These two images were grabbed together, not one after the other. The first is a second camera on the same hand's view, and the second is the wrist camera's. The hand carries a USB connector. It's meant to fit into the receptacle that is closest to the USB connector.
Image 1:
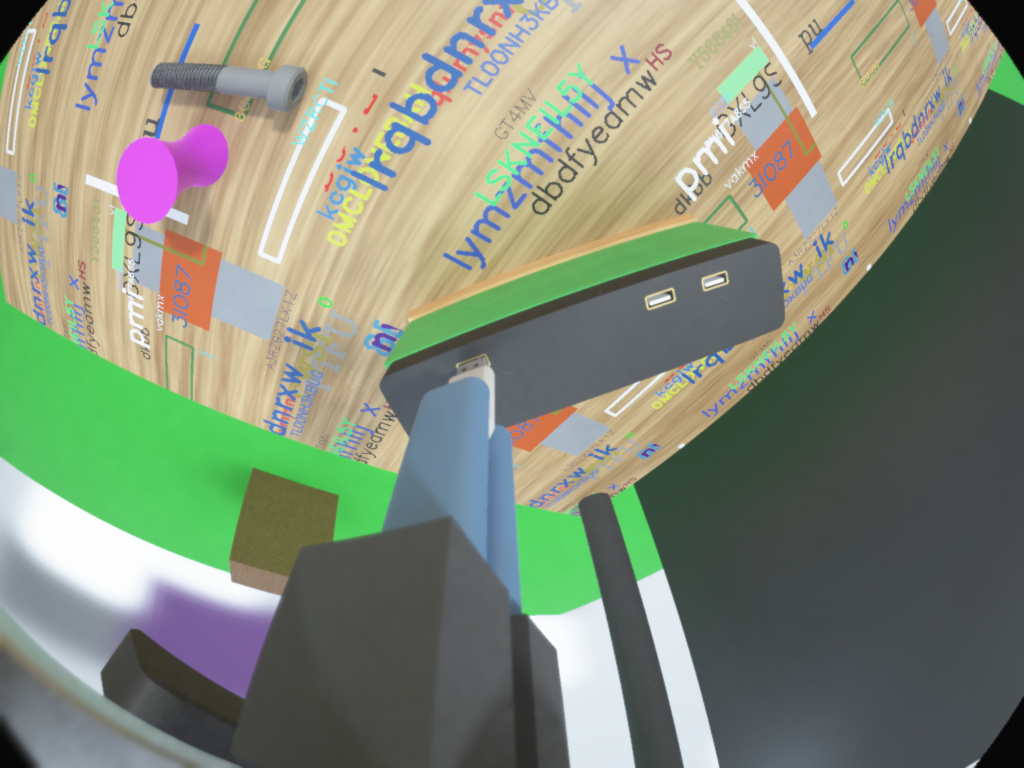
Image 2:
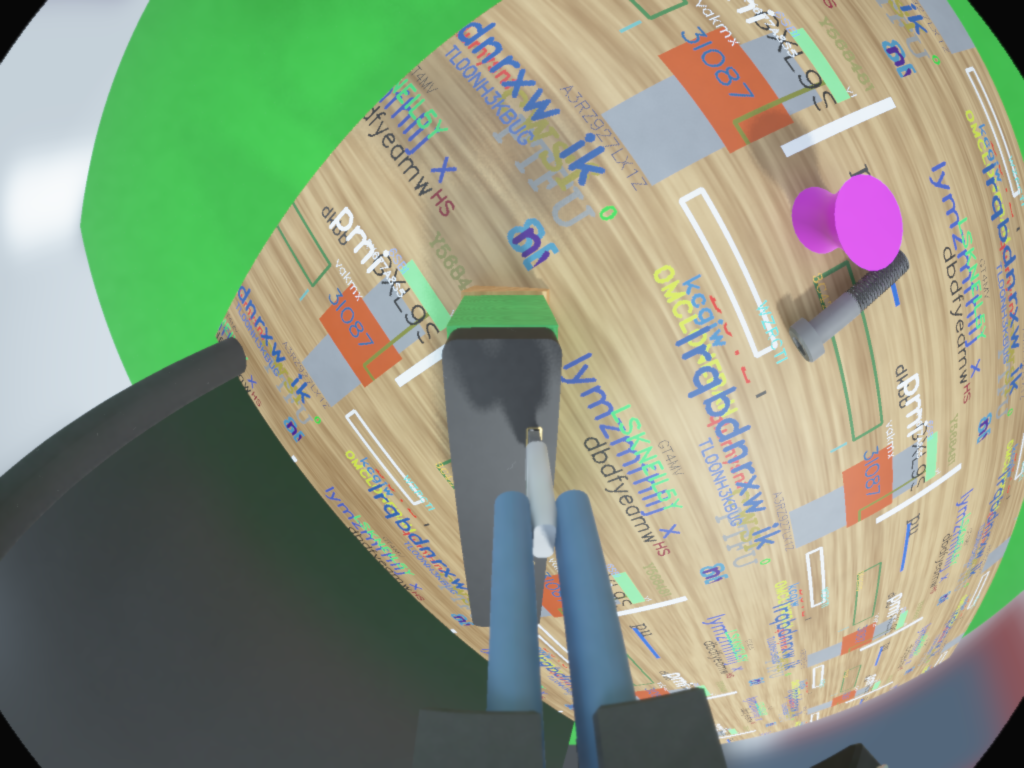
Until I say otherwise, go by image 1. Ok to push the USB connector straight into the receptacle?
Yes. It's lined up and straight, so guide it straight in.
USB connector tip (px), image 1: [473, 366]
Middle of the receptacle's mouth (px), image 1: [473, 365]
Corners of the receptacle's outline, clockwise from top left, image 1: [457, 365], [484, 355], [489, 364], [462, 374]
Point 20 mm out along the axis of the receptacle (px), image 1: [470, 387]
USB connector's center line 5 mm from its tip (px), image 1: [472, 371]
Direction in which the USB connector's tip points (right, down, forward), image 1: [-0.03, -0.47, 0.88]
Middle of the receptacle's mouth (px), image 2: [533, 441]
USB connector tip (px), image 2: [533, 443]
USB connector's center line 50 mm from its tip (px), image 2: [543, 534]
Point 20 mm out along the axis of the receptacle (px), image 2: [537, 471]
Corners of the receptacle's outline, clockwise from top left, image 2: [528, 428], [540, 428], [539, 454], [527, 454]
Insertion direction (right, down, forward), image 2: [0.00, -0.42, 0.91]
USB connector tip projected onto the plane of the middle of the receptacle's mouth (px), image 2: [533, 441]
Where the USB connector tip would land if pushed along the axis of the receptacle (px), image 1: [473, 365]
